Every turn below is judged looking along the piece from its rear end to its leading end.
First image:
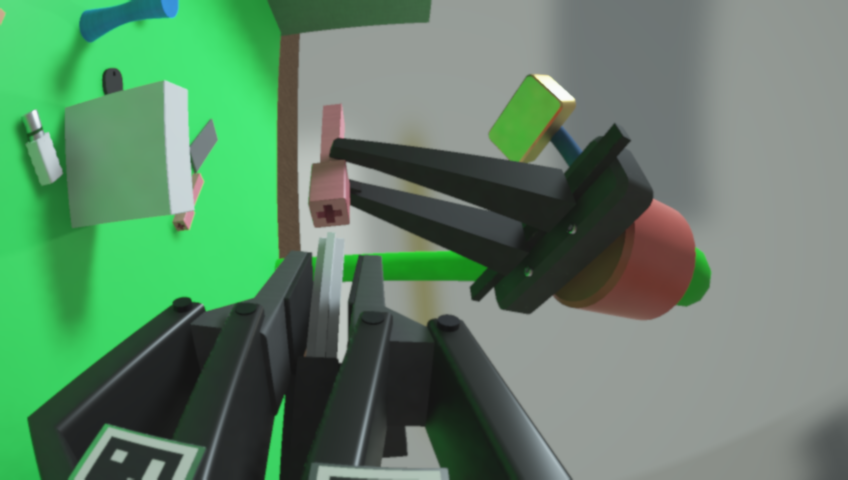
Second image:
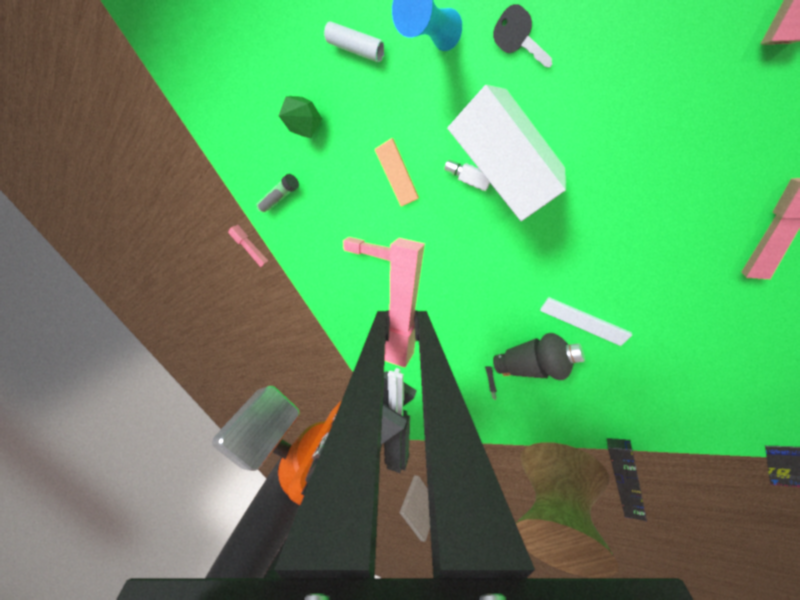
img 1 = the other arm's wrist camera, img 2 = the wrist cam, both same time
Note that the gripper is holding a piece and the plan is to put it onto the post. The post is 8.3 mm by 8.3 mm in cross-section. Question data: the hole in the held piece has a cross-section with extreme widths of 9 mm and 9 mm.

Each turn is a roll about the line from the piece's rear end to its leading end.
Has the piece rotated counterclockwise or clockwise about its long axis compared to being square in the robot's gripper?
Clockwise
